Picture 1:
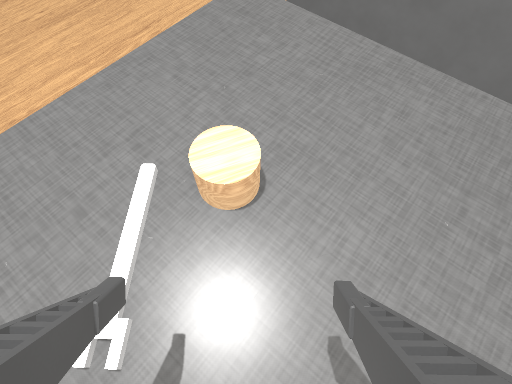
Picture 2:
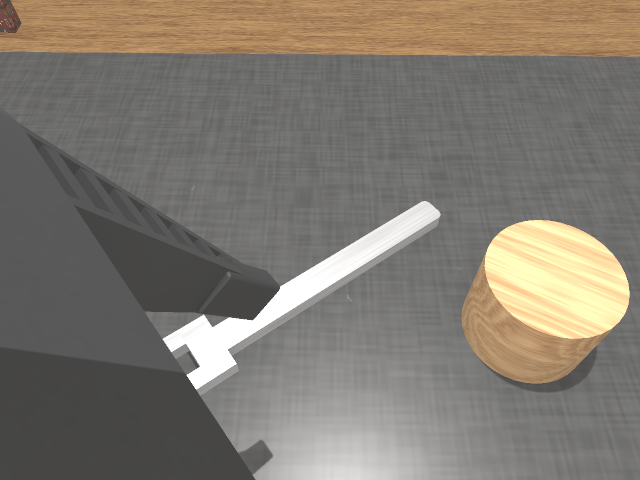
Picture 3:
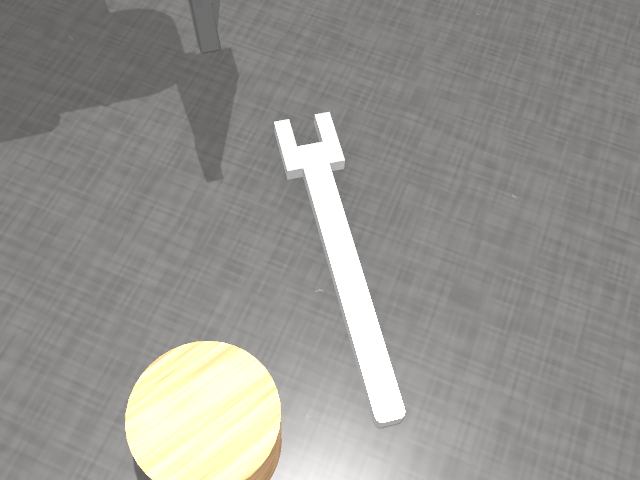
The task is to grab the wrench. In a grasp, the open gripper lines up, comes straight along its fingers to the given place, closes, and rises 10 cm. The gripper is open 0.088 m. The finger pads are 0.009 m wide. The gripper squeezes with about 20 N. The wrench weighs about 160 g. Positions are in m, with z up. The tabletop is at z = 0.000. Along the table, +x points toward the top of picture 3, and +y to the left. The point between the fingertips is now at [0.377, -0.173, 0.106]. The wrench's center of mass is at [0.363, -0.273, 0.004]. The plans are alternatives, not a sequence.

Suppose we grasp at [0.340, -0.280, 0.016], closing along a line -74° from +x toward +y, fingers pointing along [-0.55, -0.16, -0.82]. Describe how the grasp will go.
The fingers miss it, and close on air.

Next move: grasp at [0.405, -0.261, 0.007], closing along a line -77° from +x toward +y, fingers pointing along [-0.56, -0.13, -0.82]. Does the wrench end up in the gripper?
Yes.

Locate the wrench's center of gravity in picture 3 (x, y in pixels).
[337, 242]

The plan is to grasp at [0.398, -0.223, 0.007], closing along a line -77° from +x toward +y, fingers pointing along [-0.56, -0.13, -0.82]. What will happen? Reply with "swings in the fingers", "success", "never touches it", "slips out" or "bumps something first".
bumps something first

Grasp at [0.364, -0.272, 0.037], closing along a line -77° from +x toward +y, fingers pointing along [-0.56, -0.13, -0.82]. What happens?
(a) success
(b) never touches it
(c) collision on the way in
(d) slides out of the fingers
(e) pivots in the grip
b

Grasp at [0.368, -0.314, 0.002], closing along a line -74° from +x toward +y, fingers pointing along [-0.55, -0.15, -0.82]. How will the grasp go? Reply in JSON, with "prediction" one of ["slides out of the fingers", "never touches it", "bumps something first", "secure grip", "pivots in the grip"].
{"prediction": "bumps something first"}

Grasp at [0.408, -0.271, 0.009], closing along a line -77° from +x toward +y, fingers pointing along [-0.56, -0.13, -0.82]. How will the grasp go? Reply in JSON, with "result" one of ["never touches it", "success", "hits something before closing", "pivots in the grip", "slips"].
{"result": "success"}
